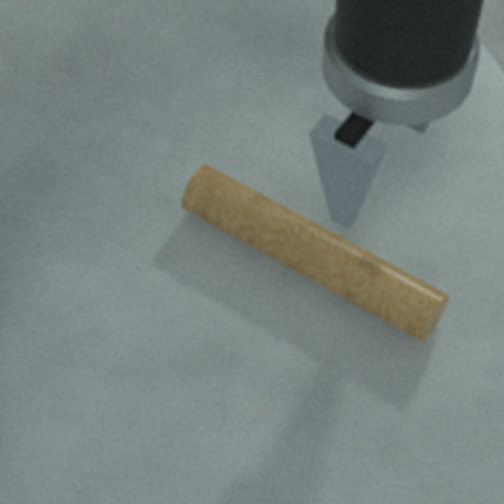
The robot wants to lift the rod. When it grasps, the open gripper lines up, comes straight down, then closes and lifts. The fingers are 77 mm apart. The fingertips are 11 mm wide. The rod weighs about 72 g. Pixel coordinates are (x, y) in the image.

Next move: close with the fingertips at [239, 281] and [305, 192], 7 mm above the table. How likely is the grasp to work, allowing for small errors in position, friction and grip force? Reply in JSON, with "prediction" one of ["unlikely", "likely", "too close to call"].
{"prediction": "likely"}
